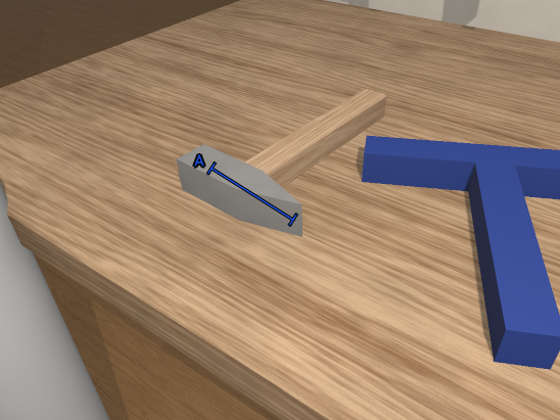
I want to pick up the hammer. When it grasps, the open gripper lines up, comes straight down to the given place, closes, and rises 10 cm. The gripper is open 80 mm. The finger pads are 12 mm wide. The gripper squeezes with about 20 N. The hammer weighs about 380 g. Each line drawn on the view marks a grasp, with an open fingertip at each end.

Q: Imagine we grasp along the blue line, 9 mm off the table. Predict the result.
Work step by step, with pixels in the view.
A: Open fingertips: [211, 168] and [293, 219]
Way in: a finger hits the hammer at [212, 147].
Answer: A finger hits the hammer on the way in.
